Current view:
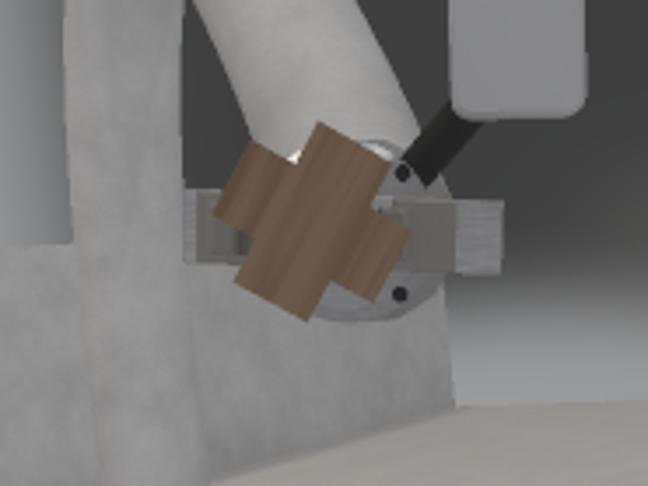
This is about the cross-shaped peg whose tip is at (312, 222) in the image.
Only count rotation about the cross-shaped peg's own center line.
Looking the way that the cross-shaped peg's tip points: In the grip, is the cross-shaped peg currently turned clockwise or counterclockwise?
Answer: Counterclockwise
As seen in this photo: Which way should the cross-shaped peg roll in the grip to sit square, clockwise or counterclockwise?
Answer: Counterclockwise
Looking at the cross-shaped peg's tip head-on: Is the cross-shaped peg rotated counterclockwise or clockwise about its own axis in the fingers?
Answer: Clockwise
